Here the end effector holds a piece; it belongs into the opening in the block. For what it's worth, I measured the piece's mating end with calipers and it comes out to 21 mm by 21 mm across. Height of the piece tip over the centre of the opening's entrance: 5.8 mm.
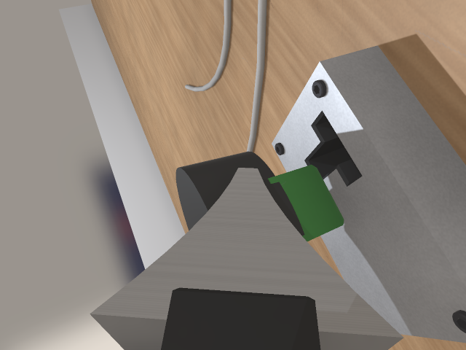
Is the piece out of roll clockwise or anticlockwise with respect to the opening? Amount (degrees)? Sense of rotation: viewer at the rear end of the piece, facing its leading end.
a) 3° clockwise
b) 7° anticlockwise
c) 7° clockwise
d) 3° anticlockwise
a
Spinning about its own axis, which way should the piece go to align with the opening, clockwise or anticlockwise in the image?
It should go anticlockwise.
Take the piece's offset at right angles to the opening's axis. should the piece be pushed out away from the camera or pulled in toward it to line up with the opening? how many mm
pulled in toward the camera, 7.8 mm
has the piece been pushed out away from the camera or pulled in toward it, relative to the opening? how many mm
pushed out away from the camera, 7.8 mm
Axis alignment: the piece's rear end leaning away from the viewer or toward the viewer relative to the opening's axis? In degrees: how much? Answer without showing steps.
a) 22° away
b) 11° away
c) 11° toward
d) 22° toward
c
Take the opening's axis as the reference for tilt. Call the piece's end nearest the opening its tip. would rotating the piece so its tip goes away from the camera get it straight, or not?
no
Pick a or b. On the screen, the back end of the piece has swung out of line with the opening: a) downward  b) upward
b
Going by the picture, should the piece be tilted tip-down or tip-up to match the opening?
tip-up
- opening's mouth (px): [324, 158]
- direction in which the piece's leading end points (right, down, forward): [0.86, -0.25, 0.44]
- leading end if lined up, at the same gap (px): [310, 164]
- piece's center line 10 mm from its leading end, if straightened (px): [289, 212]
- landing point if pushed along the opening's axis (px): [327, 196]
